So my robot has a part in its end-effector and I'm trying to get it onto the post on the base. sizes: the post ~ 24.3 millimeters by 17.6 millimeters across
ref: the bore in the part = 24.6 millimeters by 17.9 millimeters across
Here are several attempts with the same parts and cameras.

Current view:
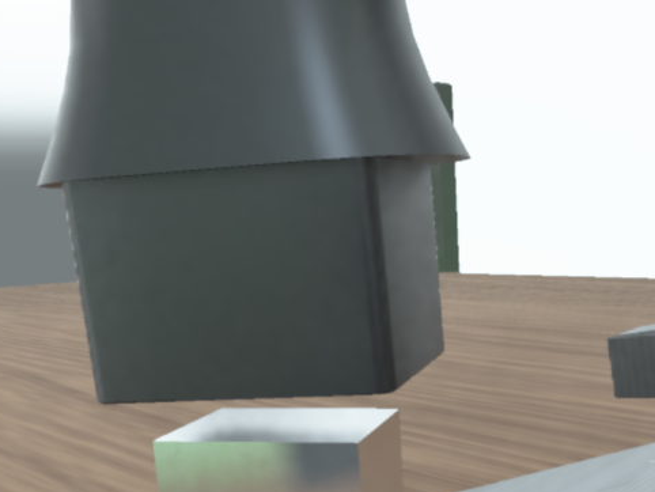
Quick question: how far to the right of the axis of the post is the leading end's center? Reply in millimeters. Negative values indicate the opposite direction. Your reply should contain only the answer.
0.8
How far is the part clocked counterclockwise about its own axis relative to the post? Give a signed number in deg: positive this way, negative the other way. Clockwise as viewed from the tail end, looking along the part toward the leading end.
0
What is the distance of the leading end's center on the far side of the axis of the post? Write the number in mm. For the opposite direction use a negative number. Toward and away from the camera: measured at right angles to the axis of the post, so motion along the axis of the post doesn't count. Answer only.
1.9
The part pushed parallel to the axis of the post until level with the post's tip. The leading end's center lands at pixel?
(289, 420)
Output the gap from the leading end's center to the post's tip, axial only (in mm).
5.6 mm

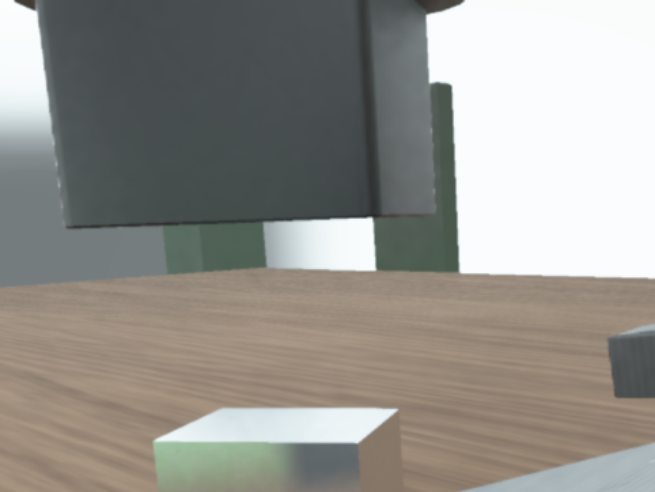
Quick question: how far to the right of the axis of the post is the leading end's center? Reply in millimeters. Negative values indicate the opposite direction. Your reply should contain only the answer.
0.0
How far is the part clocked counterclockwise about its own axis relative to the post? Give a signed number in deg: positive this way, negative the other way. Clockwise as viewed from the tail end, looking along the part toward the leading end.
0
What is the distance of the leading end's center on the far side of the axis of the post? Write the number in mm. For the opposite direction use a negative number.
0.0
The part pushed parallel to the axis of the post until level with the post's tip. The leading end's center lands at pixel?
(283, 424)
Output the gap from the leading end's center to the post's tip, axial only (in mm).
23.9 mm

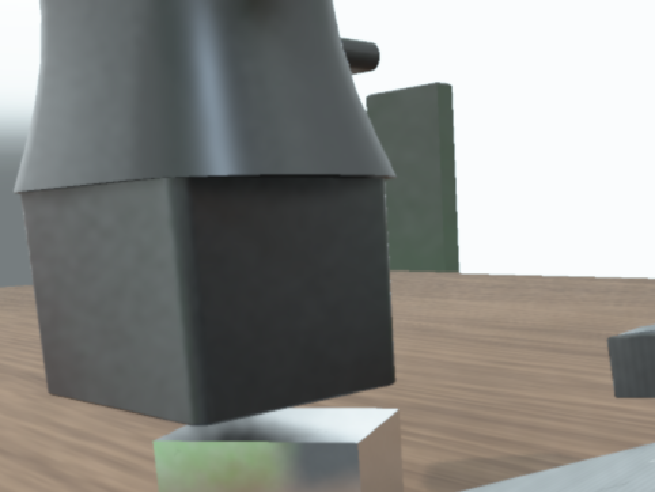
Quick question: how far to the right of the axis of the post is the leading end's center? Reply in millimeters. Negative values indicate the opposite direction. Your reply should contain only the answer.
-6.9
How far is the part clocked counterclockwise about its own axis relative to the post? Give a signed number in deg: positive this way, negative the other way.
-31
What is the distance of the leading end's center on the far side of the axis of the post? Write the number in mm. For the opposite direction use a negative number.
3.4
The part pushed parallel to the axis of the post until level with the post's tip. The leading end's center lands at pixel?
(224, 423)
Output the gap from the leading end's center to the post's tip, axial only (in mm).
4.3 mm

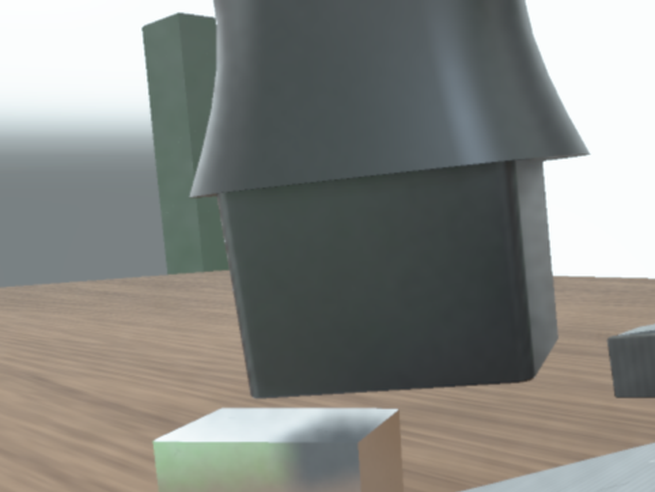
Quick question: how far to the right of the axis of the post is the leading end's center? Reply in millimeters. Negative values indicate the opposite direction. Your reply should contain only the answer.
16.8
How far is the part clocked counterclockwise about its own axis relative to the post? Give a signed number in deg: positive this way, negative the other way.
-1
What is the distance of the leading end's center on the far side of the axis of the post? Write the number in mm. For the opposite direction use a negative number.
6.5
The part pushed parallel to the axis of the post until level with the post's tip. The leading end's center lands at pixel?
(417, 404)
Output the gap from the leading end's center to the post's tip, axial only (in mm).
5.0 mm

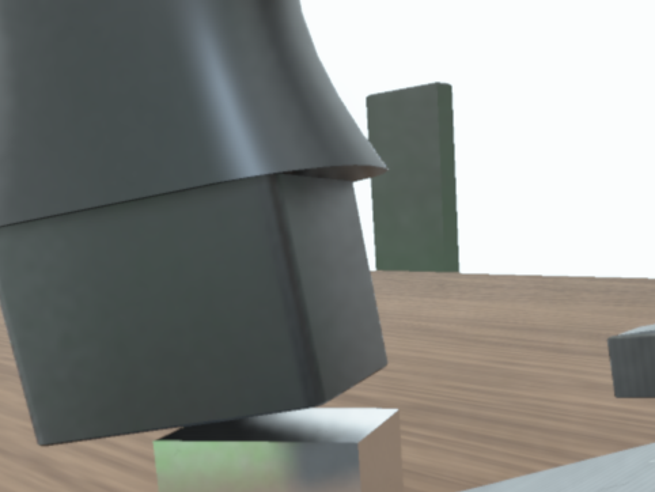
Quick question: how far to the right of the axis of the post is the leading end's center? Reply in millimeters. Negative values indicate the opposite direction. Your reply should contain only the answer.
-6.3
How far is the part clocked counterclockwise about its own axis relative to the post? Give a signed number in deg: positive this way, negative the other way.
0
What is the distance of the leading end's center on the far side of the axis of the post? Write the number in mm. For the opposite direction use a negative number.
3.5
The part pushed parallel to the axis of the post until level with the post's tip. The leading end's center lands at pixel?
(229, 422)
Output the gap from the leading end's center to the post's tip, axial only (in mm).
2.5 mm

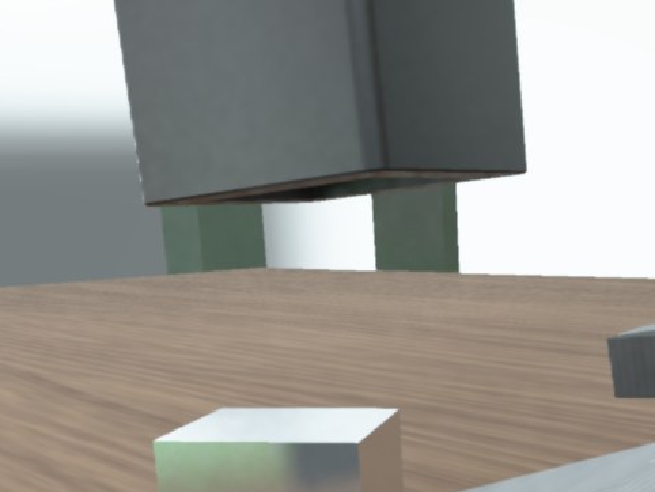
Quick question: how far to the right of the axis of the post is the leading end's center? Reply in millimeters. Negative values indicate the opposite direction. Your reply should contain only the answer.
8.4
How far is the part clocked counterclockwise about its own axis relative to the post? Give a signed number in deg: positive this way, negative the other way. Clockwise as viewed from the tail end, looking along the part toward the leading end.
-23
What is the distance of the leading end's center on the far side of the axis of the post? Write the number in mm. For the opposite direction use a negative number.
-3.9
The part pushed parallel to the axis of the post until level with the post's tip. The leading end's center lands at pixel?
(354, 425)
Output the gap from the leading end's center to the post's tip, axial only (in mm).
27.1 mm

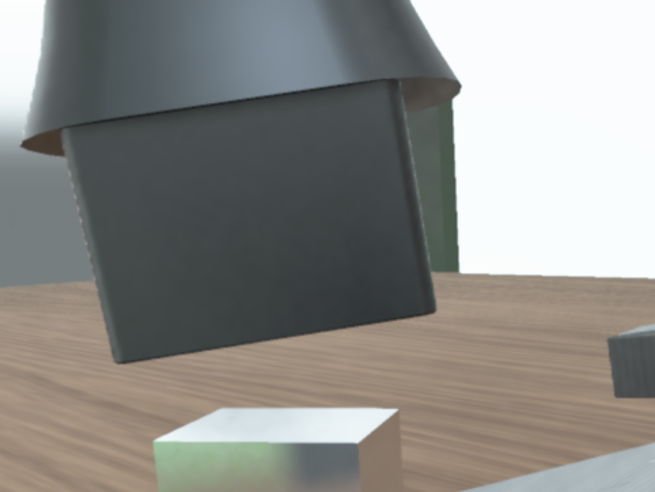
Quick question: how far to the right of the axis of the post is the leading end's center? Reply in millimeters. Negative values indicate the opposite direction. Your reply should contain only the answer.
2.0
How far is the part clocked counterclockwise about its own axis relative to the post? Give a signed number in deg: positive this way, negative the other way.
14
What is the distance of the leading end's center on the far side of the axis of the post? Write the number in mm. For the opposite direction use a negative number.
0.9
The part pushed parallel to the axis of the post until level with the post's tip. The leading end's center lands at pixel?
(299, 421)
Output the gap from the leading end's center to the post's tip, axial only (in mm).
11.5 mm

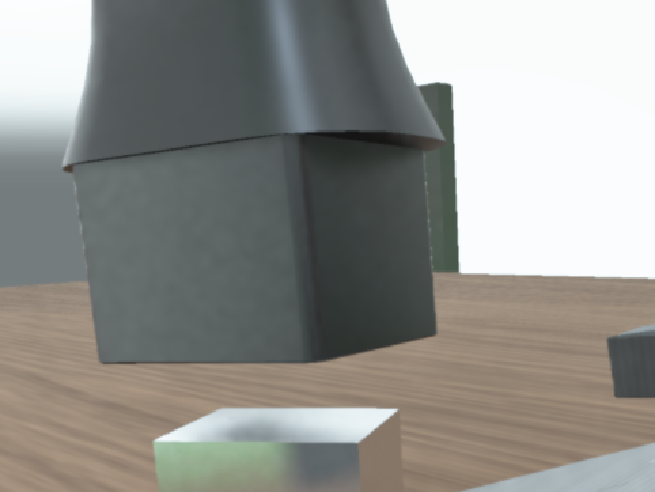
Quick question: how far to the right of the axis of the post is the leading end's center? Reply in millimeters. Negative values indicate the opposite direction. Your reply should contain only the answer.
-0.3
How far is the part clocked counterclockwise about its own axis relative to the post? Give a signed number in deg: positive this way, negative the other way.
-17
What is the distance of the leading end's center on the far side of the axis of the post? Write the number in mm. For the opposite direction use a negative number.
9.8
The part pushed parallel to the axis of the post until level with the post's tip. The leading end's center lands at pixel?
(279, 408)
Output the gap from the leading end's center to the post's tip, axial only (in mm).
7.9 mm
